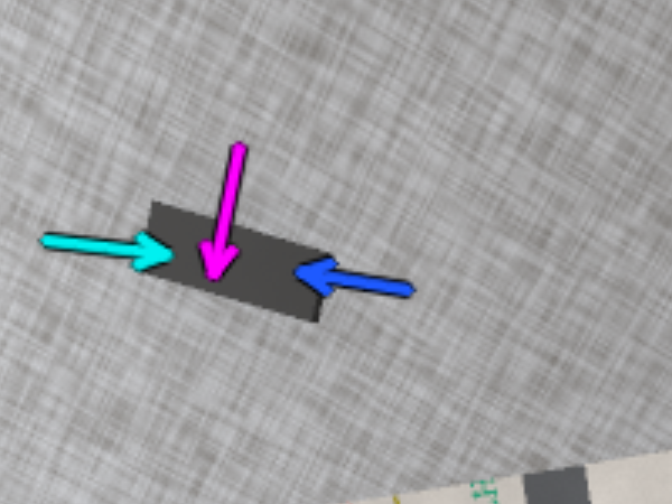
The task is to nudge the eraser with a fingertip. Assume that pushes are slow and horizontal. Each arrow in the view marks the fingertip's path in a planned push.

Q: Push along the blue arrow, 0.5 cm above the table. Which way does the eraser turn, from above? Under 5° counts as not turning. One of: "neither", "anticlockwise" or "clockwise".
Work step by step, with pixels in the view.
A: The push goes from [407, 290] to [302, 272].
In the view, it goes mostly left.
The center of mass is at [237, 262].
The push's line passes through the center of mass.
Pushing left, through the center of mass, slides it with almost no turn.
Answer: neither
